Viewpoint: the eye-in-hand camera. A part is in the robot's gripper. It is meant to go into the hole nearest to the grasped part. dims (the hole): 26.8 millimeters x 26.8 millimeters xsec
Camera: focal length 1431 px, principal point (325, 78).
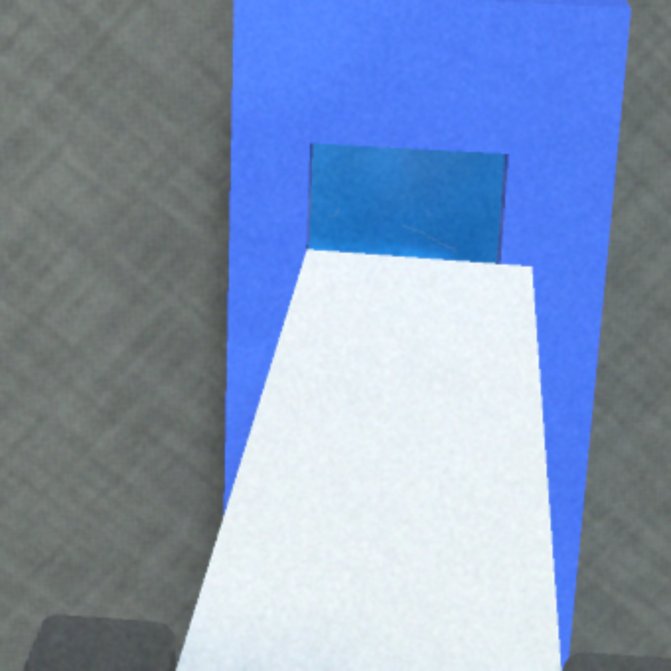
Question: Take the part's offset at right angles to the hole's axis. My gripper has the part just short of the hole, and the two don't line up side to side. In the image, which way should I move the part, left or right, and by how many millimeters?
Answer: Left, 1 mm

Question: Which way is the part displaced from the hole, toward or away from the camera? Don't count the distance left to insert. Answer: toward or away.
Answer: toward

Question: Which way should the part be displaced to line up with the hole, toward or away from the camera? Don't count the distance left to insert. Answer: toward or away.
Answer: away

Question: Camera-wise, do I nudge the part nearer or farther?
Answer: farther

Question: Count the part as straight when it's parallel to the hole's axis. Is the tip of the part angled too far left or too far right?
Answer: Too far right

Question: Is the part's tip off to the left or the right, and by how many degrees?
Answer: The right, 3°

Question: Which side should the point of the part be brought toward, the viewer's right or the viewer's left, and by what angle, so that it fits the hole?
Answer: The viewer's left, 3°
